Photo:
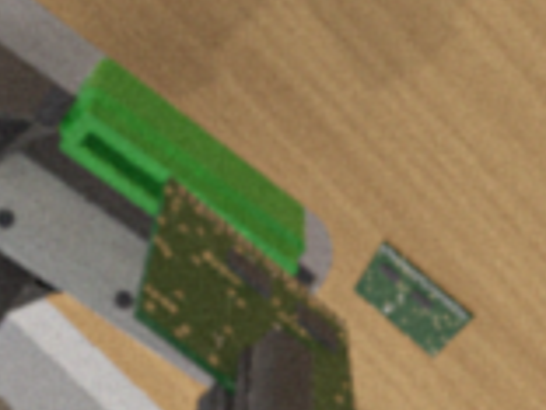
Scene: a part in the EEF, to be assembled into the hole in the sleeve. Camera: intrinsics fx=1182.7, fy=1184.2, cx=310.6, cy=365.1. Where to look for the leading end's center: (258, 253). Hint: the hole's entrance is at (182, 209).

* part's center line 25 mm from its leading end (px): (255, 324)
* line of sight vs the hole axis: 25°
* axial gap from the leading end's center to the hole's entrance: 12.9 mm
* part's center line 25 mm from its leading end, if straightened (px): (253, 330)
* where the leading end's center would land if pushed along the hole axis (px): (260, 220)
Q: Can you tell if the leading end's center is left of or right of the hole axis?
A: right
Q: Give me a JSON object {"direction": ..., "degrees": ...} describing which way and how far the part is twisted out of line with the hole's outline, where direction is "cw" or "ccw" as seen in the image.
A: {"direction": "cw", "degrees": 3}
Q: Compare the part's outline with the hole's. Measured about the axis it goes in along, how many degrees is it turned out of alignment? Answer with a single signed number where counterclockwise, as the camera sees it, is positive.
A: -3 degrees
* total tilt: 2°
